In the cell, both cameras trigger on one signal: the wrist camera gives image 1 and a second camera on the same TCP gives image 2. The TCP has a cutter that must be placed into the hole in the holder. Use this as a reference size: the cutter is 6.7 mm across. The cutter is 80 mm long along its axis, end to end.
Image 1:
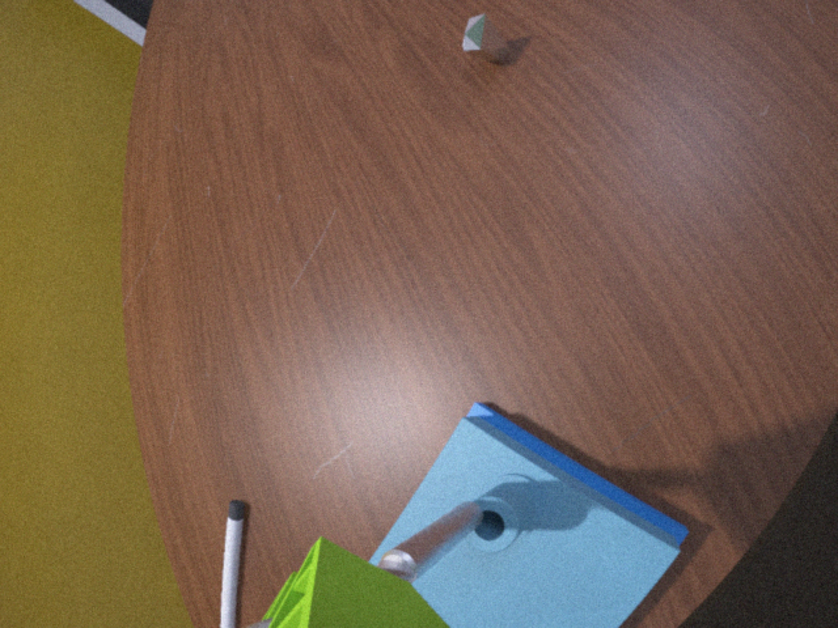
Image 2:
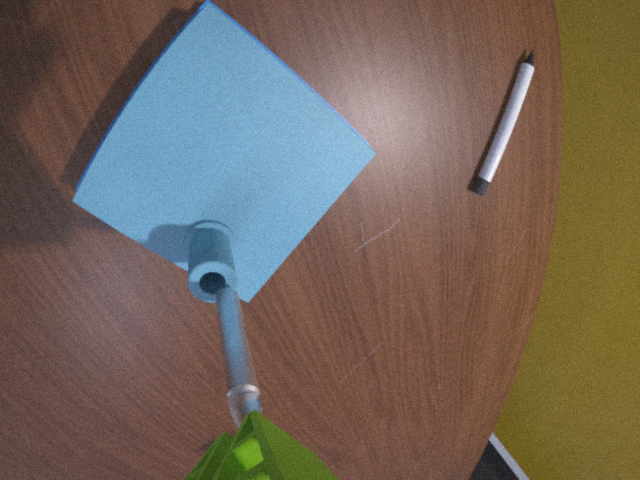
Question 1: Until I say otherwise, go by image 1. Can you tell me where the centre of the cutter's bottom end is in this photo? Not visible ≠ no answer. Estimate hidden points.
(470, 514)
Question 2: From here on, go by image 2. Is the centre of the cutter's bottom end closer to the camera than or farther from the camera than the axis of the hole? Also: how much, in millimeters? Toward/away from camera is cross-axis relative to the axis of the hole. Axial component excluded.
3.5 mm farther
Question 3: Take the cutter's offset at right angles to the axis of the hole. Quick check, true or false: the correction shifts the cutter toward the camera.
True
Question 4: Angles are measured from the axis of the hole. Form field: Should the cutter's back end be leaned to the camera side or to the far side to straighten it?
The back end should be leaned 2° to the far side.
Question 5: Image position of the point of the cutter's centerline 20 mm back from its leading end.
(234, 344)
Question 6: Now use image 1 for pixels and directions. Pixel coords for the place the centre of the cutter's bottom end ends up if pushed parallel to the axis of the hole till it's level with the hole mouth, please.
(472, 512)
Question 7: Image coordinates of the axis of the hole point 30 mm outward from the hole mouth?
(437, 568)
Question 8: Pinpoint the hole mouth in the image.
(488, 525)
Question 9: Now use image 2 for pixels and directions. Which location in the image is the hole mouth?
(212, 283)
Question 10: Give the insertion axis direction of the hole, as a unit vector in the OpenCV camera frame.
[-0.32, -0.43, 0.84]
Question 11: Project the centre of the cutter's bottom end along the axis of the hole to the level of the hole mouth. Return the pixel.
(226, 291)
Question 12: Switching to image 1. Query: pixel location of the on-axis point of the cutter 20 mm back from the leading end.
(436, 540)
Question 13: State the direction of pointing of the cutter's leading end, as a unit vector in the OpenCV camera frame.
[0.42, 0.20, 0.89]
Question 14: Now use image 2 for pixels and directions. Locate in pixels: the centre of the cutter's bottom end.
(226, 296)
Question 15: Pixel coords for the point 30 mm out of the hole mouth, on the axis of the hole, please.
(221, 363)
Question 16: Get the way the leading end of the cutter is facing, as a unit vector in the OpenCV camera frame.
[-0.32, -0.40, 0.86]
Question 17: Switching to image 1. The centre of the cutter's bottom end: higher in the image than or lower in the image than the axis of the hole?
higher
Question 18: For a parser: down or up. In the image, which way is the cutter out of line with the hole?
up
